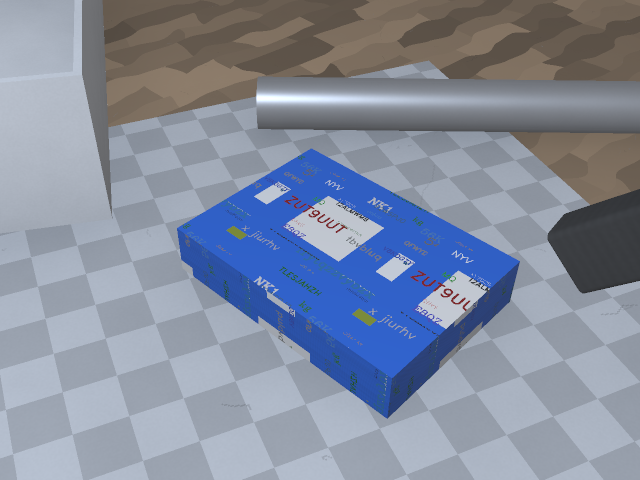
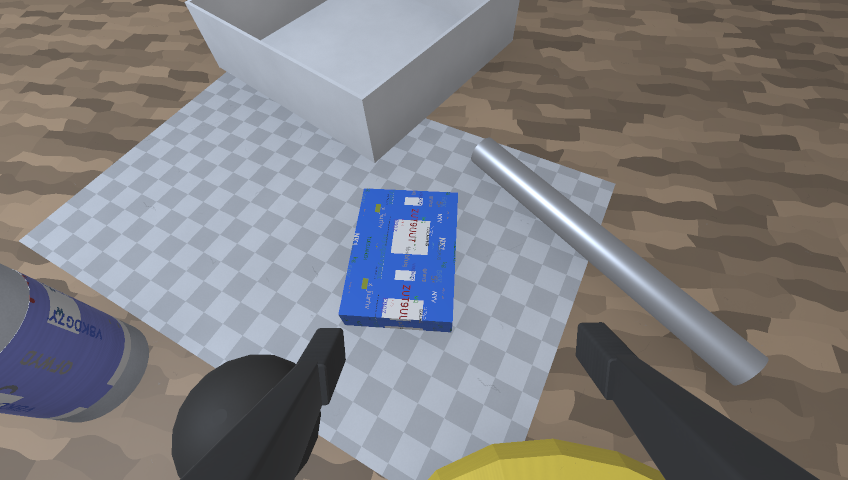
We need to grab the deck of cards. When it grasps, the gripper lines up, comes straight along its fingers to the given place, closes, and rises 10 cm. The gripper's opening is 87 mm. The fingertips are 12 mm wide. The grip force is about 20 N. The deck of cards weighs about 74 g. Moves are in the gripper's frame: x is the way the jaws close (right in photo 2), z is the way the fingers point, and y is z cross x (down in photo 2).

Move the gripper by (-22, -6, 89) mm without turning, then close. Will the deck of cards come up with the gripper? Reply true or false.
true

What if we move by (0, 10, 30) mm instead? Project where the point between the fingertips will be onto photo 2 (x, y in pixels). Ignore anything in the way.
(455, 330)

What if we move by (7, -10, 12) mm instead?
(473, 305)

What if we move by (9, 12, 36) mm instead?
(473, 326)

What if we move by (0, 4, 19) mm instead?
(456, 327)

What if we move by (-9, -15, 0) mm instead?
(435, 305)

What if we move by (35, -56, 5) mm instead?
(557, 188)

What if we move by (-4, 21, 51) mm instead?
(444, 330)

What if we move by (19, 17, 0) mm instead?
(508, 381)
